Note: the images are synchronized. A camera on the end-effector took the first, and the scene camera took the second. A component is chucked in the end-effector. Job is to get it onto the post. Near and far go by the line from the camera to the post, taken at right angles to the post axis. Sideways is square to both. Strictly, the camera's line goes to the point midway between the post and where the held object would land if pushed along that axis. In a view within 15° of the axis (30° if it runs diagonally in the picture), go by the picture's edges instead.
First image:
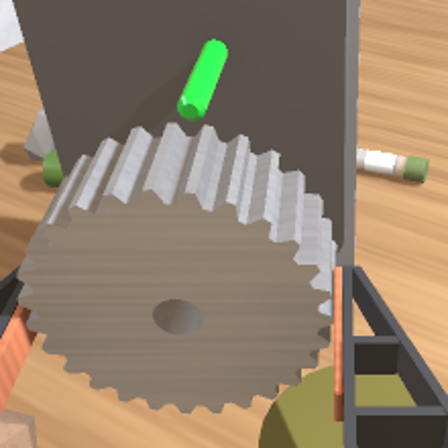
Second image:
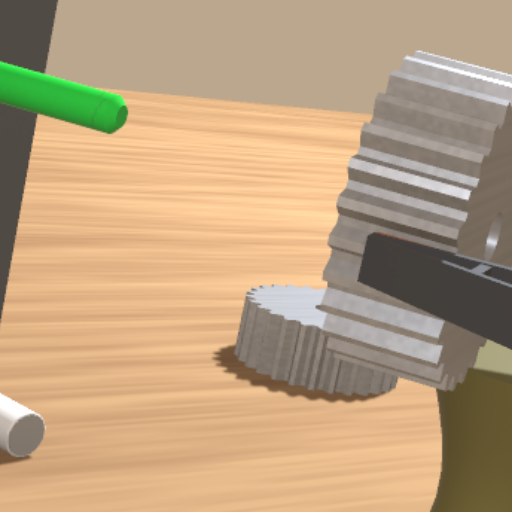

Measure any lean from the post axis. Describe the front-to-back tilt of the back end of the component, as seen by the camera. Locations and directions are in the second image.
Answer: Leaning away from the camera
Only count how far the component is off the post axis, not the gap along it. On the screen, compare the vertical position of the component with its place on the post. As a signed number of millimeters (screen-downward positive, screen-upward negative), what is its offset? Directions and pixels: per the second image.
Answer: +2 mm
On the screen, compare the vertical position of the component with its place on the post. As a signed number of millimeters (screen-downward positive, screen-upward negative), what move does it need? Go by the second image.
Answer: -2 mm
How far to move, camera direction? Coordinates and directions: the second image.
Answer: 9 mm toward the camera.
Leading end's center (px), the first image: (196, 244)
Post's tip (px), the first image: (190, 111)
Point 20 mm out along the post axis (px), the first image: (168, 161)
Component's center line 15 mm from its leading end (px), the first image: (181, 305)
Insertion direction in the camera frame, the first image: [0.04, -0.63, 0.78]
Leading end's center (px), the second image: (382, 205)
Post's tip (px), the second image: (121, 116)
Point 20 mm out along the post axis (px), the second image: (242, 150)
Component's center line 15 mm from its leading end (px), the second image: (477, 232)
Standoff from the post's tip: 40 mm
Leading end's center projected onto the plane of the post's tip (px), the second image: (144, 138)
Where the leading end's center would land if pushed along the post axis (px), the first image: (232, 127)
